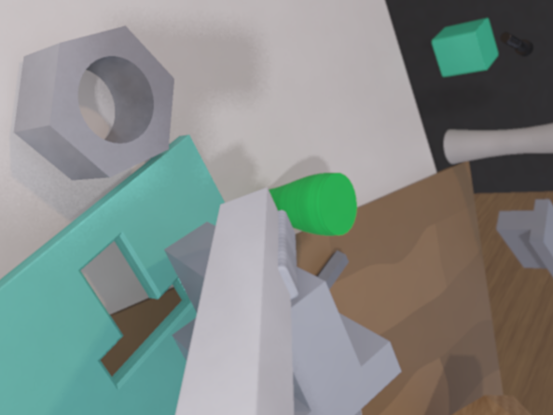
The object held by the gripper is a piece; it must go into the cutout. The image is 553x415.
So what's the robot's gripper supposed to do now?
Swing the piece's back end 14.7° up in the image and 13.5° away from the camera, pivoting on its tip. Twist it 2.6° counterclockwise, as seen from its back end. Shift the piece 7.2 mm down in the image and 15.2 mm toward the camera. Then push it straight in.
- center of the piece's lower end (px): (208, 281)
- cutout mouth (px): (131, 298)
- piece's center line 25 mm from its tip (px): (251, 311)
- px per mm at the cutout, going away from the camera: 2.9
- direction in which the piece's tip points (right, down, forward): [-0.53, -0.10, 0.84]
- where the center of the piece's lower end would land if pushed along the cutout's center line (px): (177, 278)
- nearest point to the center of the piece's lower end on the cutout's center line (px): (163, 303)
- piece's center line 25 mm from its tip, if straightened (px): (273, 288)
